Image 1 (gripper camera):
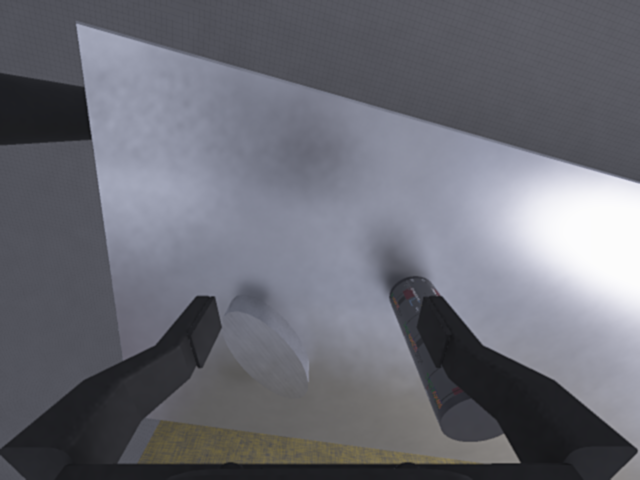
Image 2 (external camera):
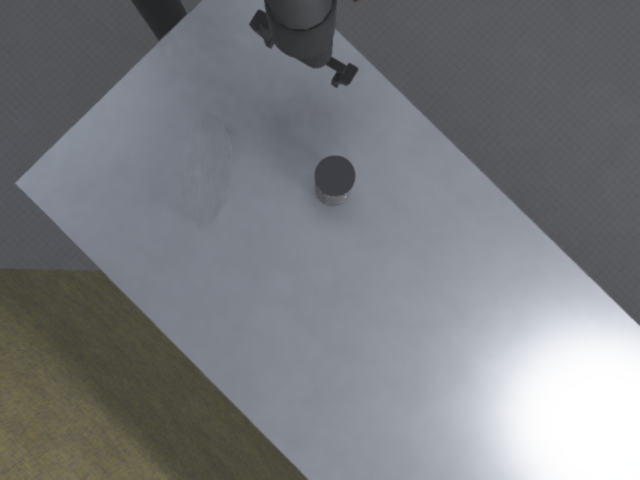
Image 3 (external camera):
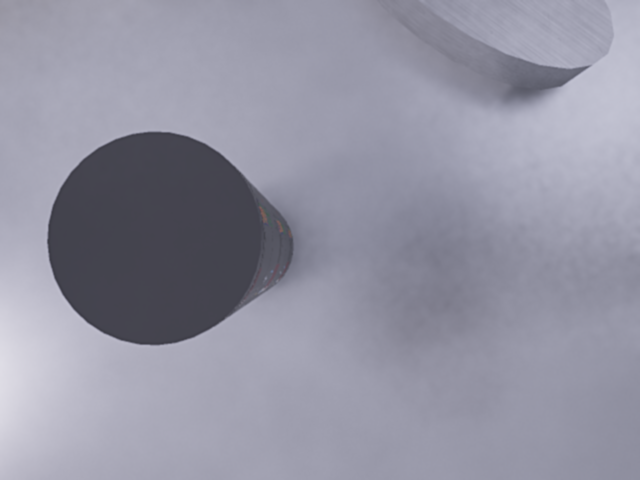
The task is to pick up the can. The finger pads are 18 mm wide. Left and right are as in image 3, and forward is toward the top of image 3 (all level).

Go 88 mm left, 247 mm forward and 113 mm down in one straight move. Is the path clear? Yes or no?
Yes
